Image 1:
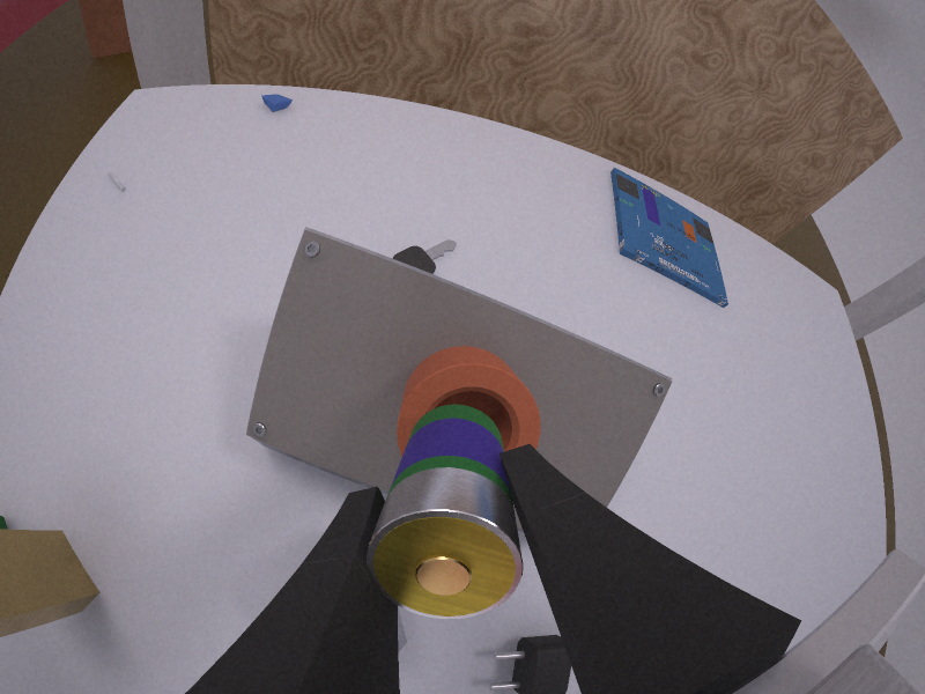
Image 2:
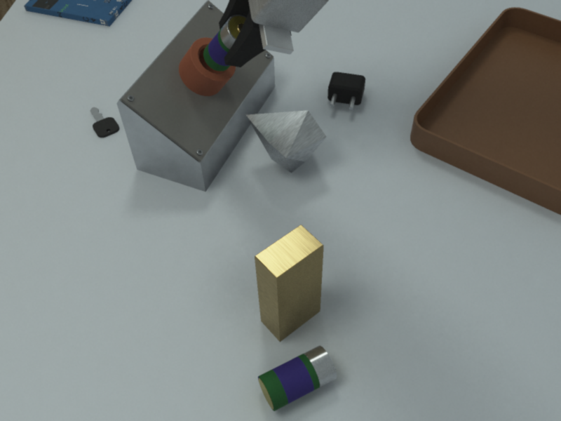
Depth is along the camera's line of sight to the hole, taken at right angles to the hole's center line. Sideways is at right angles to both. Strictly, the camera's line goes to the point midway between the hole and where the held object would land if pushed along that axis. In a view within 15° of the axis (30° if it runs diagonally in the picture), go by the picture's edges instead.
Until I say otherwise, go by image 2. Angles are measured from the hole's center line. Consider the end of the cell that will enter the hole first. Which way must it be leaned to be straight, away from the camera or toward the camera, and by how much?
Toward the camera, 6°
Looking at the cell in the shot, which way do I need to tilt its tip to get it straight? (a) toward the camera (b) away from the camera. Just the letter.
a
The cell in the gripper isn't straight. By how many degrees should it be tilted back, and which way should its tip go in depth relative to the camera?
6°, tip toward the camera
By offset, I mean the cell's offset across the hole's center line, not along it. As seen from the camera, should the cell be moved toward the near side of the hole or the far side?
far
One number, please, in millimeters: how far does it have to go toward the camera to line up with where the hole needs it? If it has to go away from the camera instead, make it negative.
-4.6 mm
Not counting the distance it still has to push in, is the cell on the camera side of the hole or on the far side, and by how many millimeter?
On the camera side, 4.6 mm.
